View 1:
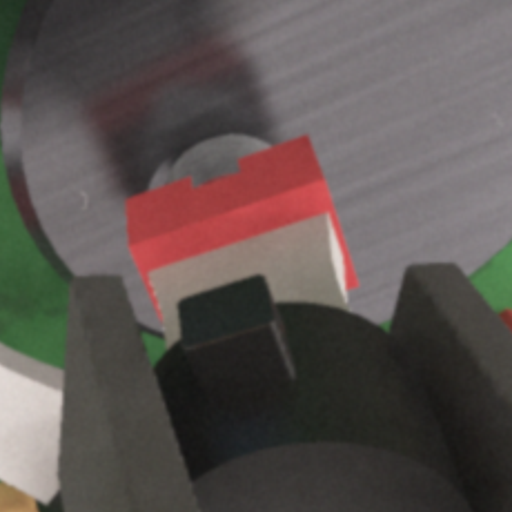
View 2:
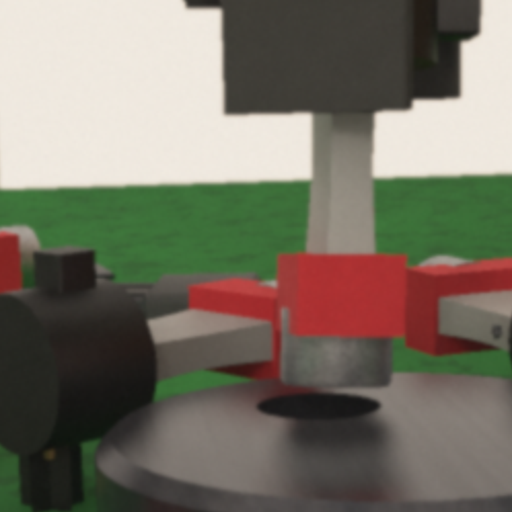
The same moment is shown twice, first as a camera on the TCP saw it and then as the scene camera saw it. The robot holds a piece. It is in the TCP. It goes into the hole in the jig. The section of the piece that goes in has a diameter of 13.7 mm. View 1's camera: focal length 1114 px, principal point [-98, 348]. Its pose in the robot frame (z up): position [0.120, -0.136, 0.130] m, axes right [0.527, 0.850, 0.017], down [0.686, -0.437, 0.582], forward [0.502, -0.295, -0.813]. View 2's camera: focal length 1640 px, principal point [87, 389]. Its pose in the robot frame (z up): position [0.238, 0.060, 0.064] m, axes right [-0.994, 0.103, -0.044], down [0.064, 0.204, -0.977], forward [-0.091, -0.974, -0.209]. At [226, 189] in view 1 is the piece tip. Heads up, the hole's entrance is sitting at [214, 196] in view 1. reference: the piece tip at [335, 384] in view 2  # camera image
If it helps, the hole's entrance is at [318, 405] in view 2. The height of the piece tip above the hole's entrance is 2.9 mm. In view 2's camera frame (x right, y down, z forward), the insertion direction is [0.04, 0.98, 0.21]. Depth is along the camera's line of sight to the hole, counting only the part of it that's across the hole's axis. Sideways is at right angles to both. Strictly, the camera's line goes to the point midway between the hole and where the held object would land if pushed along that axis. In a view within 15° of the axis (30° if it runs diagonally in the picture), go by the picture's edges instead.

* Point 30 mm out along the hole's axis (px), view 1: [295, 350]
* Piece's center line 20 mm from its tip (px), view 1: [247, 287]
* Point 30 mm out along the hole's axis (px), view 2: [314, 165]
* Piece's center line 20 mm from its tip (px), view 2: [339, 223]
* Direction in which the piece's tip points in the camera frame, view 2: [-0.01, 1.00, 0.07]
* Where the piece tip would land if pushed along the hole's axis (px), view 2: [336, 407]
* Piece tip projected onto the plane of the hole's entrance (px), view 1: [220, 177]
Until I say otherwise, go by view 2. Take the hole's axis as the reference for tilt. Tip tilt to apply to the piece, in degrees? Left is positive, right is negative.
-2°
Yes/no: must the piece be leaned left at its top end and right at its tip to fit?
yes
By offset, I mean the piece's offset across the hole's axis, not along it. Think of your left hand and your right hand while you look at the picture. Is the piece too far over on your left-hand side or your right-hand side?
It's too far over on the right-hand side.
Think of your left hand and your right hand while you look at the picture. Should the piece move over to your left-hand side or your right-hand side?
It should move over to the left-hand side.
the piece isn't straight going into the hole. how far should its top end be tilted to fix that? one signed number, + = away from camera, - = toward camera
-8°
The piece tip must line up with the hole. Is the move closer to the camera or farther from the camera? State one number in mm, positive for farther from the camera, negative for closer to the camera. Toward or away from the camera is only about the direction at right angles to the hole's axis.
1
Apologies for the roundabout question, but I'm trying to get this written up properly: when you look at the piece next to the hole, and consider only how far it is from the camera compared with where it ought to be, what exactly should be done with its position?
Move it farther from the camera
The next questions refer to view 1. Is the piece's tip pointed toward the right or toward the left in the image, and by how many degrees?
Toward the right, 7°
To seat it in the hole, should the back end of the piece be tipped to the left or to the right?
right
